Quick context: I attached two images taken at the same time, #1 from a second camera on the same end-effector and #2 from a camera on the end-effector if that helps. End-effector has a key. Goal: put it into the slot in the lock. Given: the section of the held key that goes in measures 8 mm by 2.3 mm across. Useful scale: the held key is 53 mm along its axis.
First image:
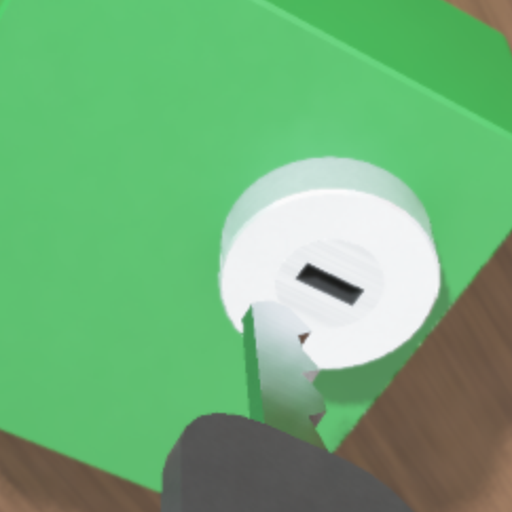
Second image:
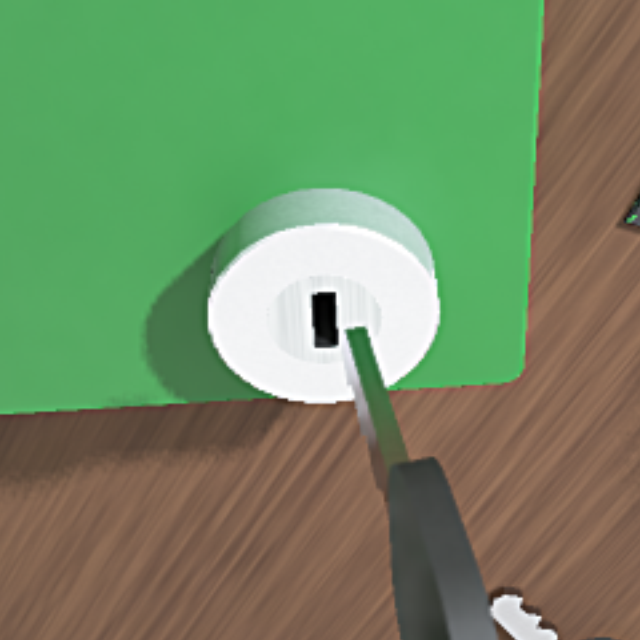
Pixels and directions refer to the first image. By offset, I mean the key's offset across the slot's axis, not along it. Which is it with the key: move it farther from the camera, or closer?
Move it farther from the camera, 8 mm.

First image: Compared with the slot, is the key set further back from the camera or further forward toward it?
Further forward

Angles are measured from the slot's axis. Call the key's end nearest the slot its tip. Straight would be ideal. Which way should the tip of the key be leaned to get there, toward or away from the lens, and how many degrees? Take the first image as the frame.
Toward the lens, 8.4°

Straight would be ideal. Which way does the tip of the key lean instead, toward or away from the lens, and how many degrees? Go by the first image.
Away from the lens, 8.4°

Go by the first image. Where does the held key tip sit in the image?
[276, 312]

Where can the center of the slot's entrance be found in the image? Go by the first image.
[329, 284]

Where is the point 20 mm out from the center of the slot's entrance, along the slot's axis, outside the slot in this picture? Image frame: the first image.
[337, 389]

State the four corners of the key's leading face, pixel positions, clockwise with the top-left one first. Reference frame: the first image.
[272, 299], [290, 308], [280, 324], [261, 315]

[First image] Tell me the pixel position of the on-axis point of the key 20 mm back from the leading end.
[289, 411]

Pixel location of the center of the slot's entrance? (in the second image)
[324, 320]

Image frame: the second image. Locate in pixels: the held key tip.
[351, 339]

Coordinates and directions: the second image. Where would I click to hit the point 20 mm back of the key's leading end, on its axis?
[390, 467]

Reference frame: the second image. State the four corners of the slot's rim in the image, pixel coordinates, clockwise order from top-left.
[310, 292], [335, 291], [339, 346], [314, 348]

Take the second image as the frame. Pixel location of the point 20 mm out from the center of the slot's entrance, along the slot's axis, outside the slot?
[326, 436]

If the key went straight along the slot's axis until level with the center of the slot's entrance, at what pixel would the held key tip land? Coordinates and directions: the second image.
[347, 253]

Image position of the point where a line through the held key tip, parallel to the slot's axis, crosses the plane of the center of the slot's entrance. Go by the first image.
[275, 234]

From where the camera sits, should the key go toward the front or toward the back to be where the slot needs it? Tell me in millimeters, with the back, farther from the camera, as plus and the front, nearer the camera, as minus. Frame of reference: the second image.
+10 mm

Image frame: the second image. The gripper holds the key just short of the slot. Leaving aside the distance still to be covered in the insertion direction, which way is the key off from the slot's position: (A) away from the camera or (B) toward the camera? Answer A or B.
B
